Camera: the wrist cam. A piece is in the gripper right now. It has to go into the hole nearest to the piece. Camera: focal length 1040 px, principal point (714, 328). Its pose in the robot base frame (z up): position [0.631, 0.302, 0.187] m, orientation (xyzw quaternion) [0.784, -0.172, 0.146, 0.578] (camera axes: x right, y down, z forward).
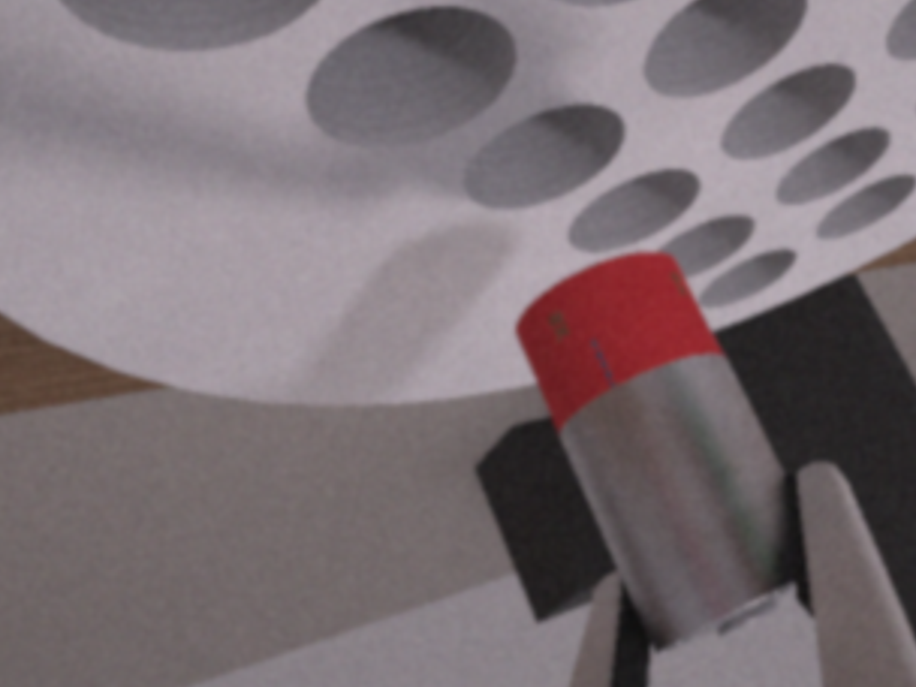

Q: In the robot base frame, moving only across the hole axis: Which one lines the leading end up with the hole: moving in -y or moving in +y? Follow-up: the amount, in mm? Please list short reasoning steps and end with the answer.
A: Move right ≈ 2.0 mm, along [1.00, -0.06, 0.00]
Move away from the camera ≈ 2.2 mm, along [-0.06, -1.00, 0.00]
y: 2.0 × -0.06 + 2.2 × -1.0 = -2.3 mm
Final answer: 2.3 mm -y
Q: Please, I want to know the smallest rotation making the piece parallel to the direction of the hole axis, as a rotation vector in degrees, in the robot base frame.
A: [0, 0, 0]
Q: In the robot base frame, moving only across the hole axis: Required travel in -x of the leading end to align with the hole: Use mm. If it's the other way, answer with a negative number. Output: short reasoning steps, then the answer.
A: Move right ≈ 2.0 mm, along [1.00, -0.06, 0.00]
Move away from the camera ≈ 2.2 mm, along [-0.06, -1.00, 0.00]
x: 2.0 × 1.0 + 2.2 × -0.06 = 1.9 mm
Final answer: -1.9
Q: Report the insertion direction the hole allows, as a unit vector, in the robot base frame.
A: [0.00, 0.00, -1.00]
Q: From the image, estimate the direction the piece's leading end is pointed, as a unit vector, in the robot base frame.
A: [0.00, 0.00, -1.00]
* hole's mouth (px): (546, 159)
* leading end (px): (597, 298)
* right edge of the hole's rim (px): (624, 124)
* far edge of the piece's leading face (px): (610, 324)
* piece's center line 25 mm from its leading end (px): (667, 448)
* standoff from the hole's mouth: 25.5 mm
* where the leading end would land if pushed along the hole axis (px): (531, 158)
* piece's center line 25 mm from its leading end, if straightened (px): (667, 448)
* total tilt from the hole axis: 0°
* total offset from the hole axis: 3.0 mm
